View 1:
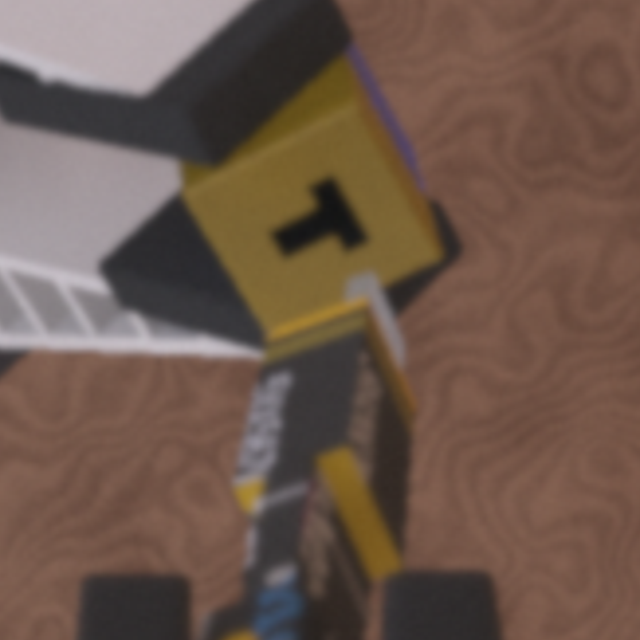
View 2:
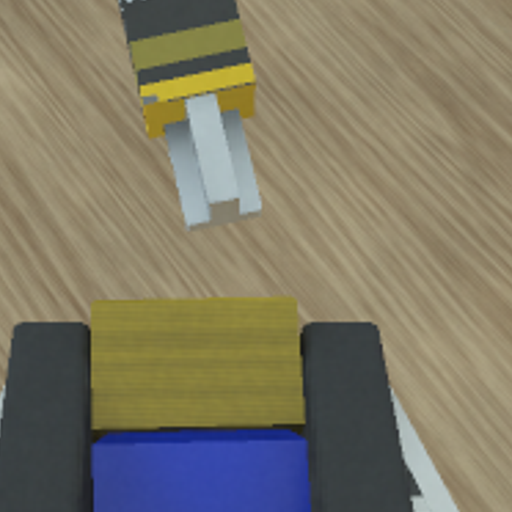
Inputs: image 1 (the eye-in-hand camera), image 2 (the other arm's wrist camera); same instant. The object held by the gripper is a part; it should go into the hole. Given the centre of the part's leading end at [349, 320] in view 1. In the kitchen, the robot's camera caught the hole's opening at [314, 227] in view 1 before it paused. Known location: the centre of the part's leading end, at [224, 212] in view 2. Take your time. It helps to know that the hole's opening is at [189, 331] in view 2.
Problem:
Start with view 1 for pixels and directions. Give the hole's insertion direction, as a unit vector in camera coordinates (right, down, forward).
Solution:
[-0.06, -0.55, 0.83]

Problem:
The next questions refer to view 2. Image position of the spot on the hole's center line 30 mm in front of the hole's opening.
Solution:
[178, 34]

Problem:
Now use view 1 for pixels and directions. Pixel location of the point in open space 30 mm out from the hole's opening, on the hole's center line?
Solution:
[347, 404]

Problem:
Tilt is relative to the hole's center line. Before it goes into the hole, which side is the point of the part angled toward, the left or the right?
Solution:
It's angled toward the right.

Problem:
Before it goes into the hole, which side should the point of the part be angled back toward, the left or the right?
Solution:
It should be angled back toward the left.

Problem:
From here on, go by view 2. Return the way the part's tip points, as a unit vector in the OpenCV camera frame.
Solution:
[0.21, 0.93, -0.29]

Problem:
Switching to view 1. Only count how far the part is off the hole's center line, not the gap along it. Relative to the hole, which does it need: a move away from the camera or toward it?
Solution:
toward

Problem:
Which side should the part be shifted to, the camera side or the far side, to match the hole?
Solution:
The camera side, 3.4 mm.

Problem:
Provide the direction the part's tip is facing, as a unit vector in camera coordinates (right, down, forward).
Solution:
[0.10, -0.45, 0.89]

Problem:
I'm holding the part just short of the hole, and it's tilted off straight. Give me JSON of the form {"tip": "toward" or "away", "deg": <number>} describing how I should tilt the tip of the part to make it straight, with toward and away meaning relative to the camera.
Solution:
{"tip": "toward", "deg": 8}

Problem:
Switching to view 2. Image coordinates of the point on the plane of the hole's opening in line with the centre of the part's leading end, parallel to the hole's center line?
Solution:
[230, 332]

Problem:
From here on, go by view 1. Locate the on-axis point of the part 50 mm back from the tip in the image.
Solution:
[306, 610]

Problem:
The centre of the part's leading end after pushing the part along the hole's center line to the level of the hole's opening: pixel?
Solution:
[336, 256]

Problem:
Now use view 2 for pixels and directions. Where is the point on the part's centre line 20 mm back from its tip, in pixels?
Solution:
[178, 17]

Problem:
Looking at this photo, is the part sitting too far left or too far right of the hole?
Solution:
It's sitting too far right.
